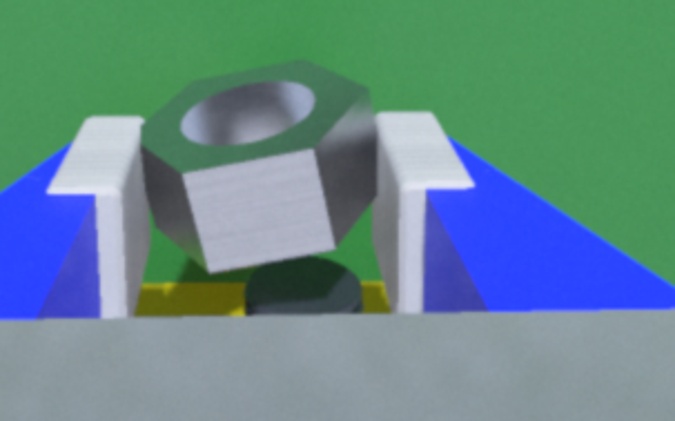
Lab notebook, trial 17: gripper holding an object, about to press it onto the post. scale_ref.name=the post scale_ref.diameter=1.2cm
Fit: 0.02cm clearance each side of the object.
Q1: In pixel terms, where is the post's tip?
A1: [303, 285]

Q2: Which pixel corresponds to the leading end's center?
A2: [271, 207]

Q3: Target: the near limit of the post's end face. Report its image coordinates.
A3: [304, 320]

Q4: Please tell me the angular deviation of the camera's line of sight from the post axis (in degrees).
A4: 56 deg

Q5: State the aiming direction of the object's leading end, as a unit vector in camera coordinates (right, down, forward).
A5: [0.21, 0.89, 0.40]

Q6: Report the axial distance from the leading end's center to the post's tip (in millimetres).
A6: 9.4 mm

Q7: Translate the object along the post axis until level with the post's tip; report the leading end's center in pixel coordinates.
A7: [271, 291]

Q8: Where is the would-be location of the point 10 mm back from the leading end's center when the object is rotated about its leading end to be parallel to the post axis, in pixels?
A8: [270, 112]

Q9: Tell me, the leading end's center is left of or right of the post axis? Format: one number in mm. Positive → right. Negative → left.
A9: -3.2

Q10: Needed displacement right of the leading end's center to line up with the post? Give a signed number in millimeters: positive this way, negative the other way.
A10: 3.2

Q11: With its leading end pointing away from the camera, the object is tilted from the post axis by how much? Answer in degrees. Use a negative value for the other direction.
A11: 0

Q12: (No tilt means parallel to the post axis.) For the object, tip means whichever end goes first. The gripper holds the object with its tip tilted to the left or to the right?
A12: The tip is tilted to the right.

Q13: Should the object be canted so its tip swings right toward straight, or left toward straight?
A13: Left

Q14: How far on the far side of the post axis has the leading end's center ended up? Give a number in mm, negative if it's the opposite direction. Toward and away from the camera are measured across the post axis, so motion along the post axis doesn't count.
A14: -1.1

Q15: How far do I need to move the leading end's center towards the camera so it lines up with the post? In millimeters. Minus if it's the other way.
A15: -1.1

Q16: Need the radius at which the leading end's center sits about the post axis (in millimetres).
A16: 3.3 mm

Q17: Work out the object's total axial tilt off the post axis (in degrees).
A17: 12 deg
